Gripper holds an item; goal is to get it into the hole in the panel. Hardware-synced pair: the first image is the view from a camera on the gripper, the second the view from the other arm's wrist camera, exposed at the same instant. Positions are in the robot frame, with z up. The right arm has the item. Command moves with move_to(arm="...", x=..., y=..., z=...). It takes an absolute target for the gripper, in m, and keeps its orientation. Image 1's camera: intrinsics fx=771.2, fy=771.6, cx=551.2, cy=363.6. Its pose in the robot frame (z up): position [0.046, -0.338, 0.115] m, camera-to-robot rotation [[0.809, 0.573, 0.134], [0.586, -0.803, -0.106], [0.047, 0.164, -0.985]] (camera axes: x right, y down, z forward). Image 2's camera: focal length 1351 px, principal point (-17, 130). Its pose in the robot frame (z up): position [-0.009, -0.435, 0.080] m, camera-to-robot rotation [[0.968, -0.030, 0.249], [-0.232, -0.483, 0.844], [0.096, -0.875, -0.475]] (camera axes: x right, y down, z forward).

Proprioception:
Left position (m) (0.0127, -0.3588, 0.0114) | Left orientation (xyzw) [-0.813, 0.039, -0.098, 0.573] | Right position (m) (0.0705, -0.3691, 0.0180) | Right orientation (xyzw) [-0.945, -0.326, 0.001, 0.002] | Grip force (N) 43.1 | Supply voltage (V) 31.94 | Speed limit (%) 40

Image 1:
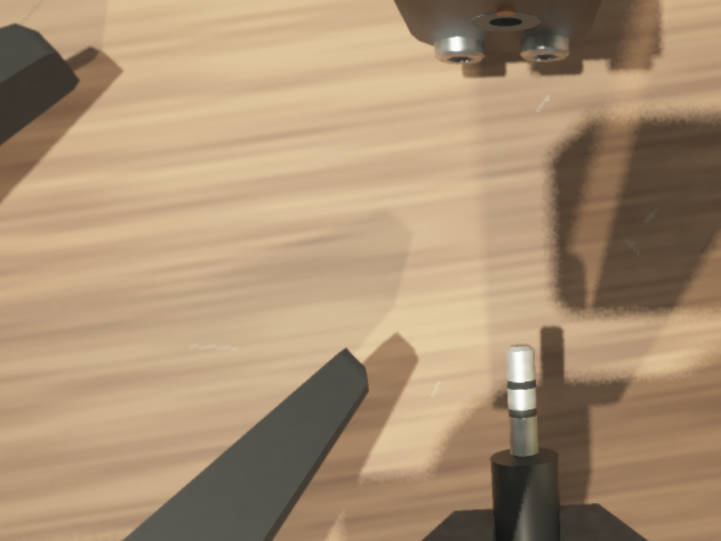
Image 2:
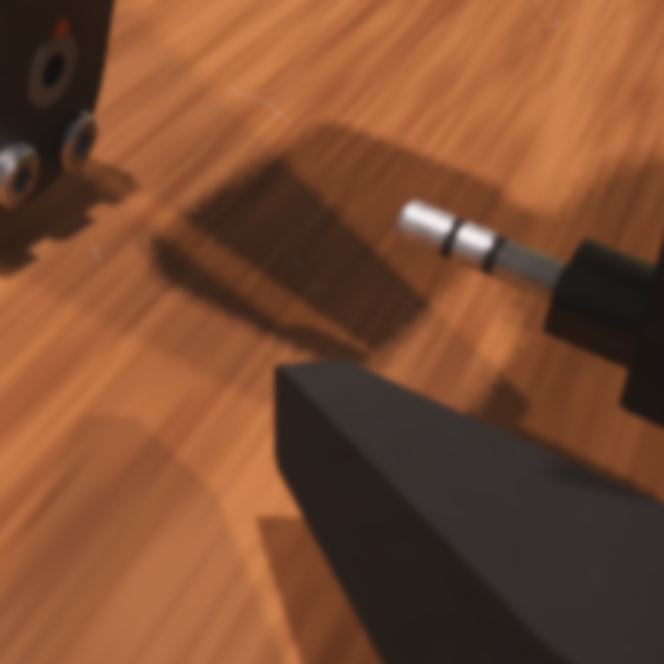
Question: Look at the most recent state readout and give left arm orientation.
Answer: [-0.813, 0.039, -0.098, 0.573]

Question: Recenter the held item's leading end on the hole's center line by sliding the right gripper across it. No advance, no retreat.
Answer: move_to(arm="right", x=0.0705, y=-0.3691, z=0.0179)
